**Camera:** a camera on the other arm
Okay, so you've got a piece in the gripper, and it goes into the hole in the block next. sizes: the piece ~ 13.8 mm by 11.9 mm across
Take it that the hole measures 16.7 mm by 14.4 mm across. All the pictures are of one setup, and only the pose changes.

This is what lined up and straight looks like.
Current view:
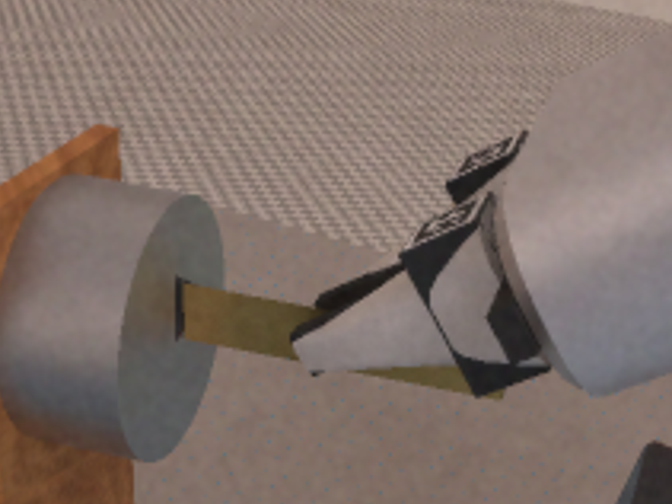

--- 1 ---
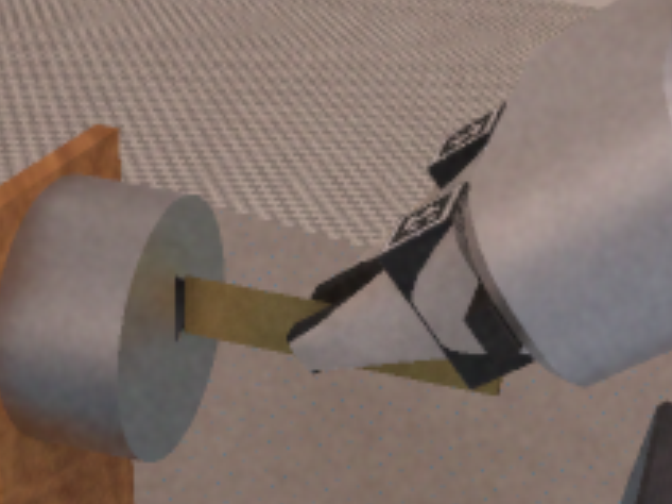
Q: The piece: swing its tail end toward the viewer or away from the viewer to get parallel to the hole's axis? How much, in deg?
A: 3° away
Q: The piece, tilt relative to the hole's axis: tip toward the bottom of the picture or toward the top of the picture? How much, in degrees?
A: 0°
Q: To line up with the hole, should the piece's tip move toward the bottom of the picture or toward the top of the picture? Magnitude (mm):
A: 1 mm down
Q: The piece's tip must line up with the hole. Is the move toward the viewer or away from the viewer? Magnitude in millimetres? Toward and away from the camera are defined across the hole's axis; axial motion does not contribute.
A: 3 mm toward
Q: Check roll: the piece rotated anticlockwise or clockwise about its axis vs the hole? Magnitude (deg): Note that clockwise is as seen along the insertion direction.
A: 4° clockwise
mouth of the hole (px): (184,302)
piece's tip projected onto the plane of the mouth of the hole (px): (189,297)
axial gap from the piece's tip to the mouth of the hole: 0 mm
